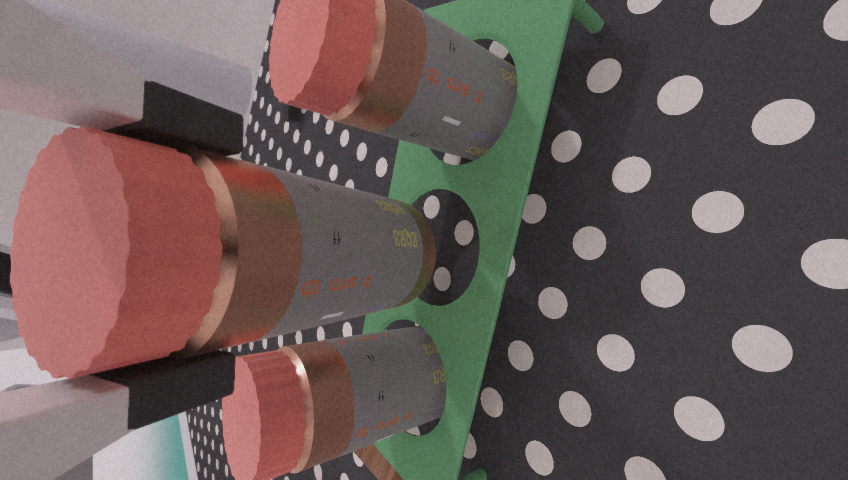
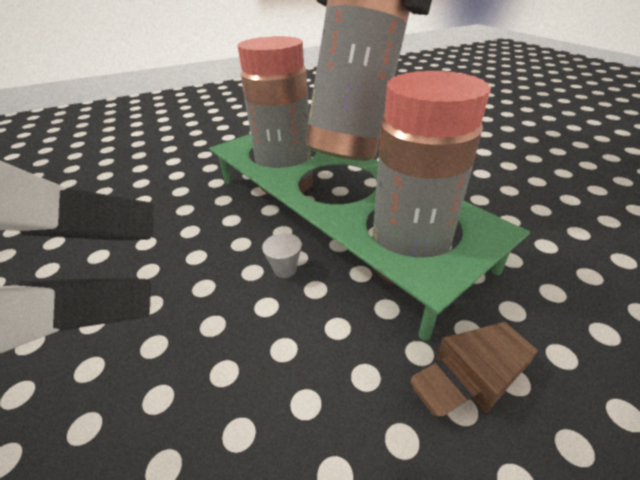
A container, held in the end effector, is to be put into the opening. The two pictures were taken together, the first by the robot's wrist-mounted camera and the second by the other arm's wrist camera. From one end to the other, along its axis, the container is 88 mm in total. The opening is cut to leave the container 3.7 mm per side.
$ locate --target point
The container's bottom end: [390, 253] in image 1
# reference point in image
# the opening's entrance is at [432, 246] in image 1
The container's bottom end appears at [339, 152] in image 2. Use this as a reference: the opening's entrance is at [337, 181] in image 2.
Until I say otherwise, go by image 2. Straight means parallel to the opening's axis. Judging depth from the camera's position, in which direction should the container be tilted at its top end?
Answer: Toward the camera's position

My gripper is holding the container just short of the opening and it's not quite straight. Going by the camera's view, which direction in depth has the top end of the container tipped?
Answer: Away from the camera
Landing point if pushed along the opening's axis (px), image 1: [429, 254]

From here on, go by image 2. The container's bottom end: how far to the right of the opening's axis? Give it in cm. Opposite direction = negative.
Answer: +0.1

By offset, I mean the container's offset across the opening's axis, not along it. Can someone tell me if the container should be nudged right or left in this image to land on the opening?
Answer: It should be nudged left.

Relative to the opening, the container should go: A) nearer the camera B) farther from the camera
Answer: B

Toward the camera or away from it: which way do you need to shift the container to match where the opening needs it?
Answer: Away
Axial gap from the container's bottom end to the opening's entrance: 1.9 cm
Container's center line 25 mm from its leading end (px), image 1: [345, 252]
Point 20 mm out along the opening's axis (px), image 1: [390, 245]

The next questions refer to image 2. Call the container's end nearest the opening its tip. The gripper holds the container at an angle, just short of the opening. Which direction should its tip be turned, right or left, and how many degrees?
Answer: Right, 11.5 degrees
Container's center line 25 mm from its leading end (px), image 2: [349, 101]
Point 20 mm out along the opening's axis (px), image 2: [337, 147]
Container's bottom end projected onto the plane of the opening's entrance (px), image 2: [339, 183]

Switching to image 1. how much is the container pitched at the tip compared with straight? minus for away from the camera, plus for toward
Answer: -21.1°

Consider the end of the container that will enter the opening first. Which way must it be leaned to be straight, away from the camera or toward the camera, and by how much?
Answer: Toward the camera, 21.1°
